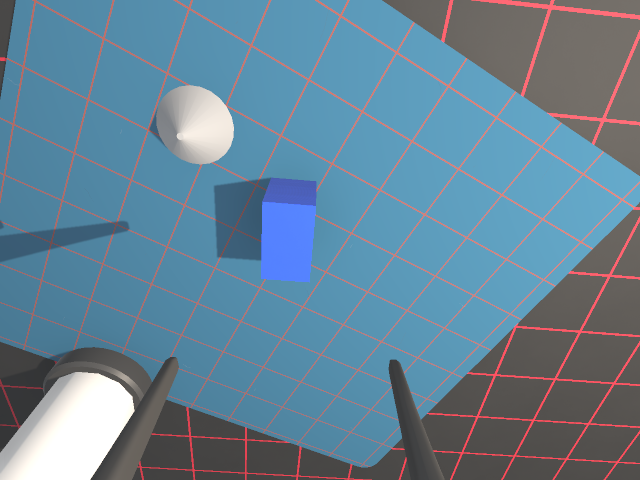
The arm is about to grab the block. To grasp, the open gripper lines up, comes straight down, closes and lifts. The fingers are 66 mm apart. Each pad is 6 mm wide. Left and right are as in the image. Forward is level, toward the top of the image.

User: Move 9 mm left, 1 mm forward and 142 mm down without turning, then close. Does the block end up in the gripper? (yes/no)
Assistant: yes

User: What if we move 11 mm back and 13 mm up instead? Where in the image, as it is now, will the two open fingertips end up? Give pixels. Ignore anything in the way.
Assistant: (169, 424) and (393, 426)
